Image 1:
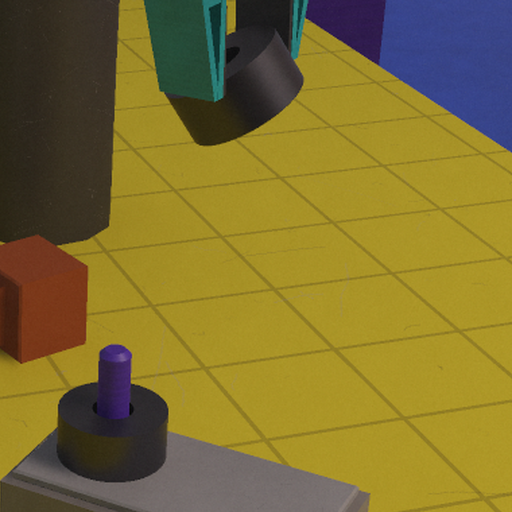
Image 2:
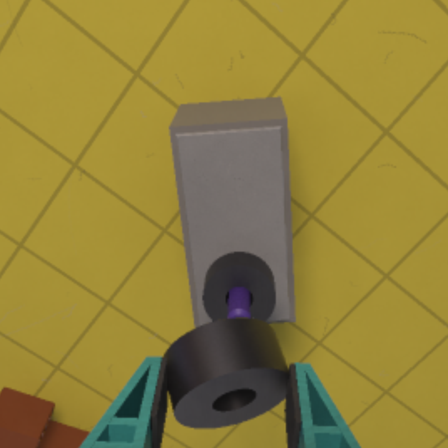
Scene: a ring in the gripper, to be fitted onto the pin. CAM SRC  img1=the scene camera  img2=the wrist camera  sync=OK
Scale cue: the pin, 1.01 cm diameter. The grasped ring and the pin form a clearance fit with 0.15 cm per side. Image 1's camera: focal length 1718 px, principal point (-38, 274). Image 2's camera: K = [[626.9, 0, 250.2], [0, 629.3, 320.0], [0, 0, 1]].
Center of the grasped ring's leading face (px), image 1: (248, 109)
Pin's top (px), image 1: (115, 349)
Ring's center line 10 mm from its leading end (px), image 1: (230, 79)
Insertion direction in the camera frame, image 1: [0.00, 0.90, 0.44]
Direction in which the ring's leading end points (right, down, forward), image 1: [0.54, 0.77, 0.32]
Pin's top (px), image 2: (238, 320)
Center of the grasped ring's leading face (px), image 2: (219, 351)
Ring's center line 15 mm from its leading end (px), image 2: (233, 396)
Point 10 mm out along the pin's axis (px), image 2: (238, 332)
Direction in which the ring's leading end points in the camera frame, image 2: [-0.28, -0.81, 0.51]
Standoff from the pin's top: 84.3 mm
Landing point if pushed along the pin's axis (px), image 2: (226, 243)
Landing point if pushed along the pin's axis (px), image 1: (228, 375)
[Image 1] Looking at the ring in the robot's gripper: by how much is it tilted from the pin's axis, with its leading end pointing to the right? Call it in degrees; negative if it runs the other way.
33
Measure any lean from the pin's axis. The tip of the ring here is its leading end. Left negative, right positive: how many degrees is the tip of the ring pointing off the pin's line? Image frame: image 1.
33°
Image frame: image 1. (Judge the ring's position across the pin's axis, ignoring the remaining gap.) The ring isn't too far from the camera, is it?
No, it isn't.
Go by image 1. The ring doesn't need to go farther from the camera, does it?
Yes, it does.
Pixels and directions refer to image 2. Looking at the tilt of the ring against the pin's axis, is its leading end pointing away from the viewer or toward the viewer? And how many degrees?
Toward, 29°
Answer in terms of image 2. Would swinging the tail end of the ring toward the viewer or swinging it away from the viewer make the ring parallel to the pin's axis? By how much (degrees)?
Toward, 29°
